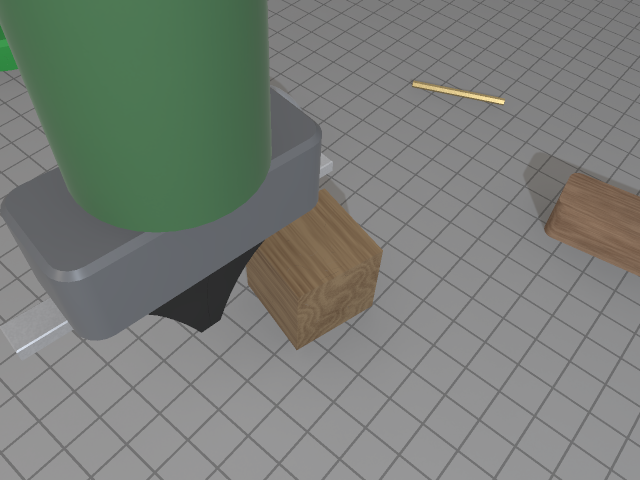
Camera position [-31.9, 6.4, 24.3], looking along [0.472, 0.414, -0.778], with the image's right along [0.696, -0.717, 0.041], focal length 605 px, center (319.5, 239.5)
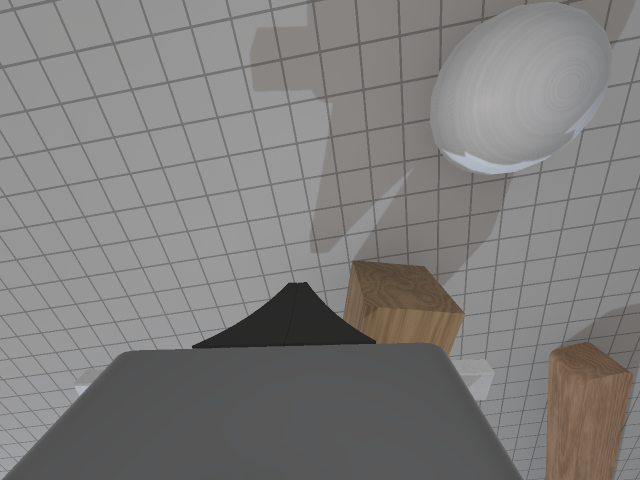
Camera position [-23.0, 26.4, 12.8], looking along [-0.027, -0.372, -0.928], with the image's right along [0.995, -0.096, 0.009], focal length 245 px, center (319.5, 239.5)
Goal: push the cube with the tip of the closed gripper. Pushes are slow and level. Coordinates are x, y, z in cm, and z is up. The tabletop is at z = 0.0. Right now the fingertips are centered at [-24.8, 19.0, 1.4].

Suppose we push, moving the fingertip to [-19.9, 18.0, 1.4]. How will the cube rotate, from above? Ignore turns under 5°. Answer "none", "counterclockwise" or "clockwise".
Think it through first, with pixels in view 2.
The push goes from [298, 290] to [388, 297].
In view 2, it goes mostly right.
The center of mass is at [391, 317]. Projected to the push's height, it's at [387, 308].
The push's line passes above the center of mass.
Pushing right, above the center of mass, turns it clockwise.
Answer: clockwise
